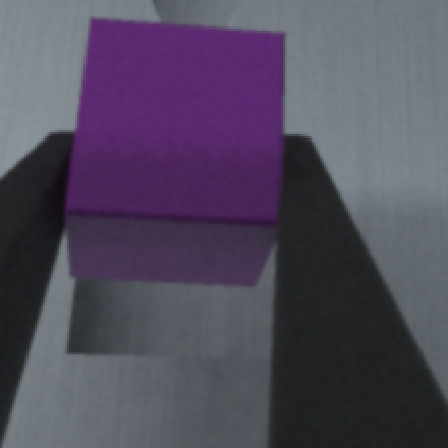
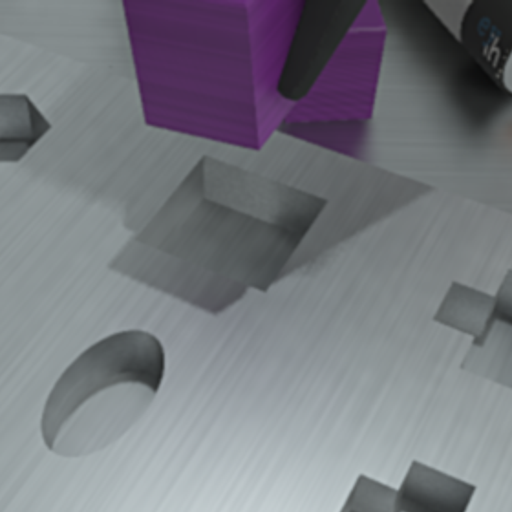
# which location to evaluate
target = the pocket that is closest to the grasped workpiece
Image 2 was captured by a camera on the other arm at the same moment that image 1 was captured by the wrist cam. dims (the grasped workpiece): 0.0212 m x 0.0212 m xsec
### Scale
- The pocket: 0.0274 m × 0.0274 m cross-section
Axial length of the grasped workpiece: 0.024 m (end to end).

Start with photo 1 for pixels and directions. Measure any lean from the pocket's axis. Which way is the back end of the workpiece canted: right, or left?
It's canted right.
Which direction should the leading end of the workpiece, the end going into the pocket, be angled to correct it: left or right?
right
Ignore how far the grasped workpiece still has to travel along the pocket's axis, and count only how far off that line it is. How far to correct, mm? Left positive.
1 mm
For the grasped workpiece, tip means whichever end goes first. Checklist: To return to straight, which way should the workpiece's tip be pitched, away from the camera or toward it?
The tip should be pitched 3° toward the camera.
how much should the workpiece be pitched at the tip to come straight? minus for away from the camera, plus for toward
+3°
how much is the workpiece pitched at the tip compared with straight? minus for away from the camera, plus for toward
-3°
